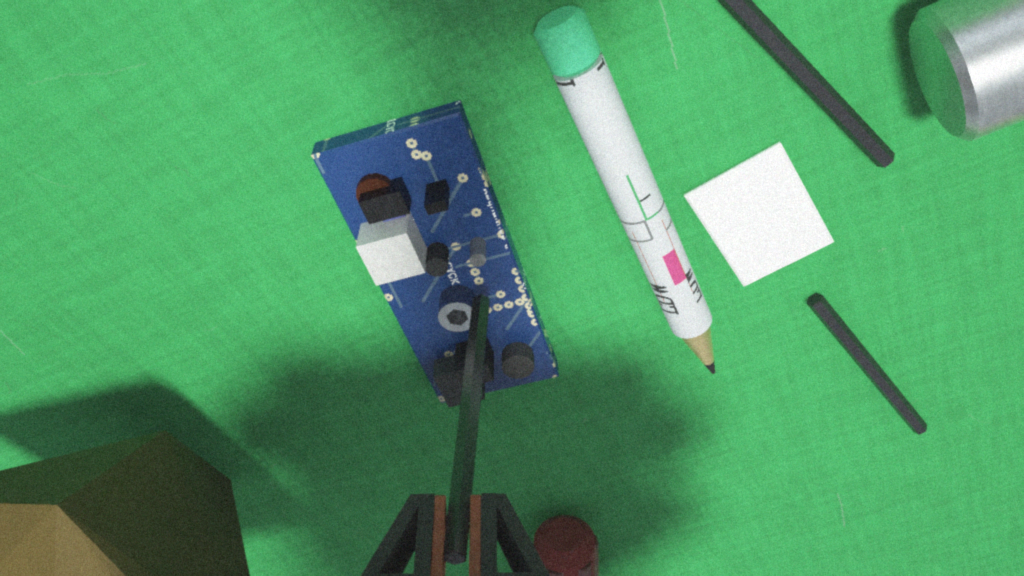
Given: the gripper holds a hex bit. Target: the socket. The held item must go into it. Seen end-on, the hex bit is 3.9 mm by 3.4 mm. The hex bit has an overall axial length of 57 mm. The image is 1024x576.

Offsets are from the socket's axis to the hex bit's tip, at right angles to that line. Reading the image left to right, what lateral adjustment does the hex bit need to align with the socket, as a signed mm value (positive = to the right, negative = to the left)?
-4.7 mm
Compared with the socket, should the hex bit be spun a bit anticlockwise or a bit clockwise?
anticlockwise
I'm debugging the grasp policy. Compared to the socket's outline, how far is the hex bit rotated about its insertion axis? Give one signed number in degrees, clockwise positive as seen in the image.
18.1°
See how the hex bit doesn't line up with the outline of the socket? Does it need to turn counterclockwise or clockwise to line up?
counterclockwise
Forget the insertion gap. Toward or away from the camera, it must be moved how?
Away from the camera
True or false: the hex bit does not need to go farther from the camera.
False
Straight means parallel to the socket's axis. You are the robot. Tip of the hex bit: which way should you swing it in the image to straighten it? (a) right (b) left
b
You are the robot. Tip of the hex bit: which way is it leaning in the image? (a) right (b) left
a
